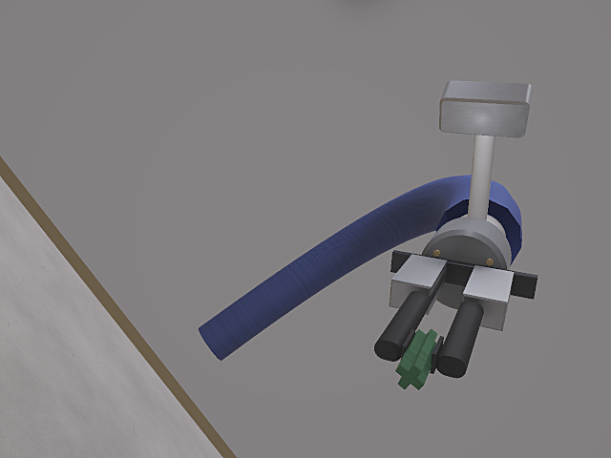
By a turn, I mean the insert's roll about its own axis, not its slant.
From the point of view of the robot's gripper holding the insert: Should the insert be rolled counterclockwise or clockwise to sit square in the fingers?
clockwise
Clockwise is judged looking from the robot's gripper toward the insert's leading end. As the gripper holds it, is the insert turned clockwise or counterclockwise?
counterclockwise
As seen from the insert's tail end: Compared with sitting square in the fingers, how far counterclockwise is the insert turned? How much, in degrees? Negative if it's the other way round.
30
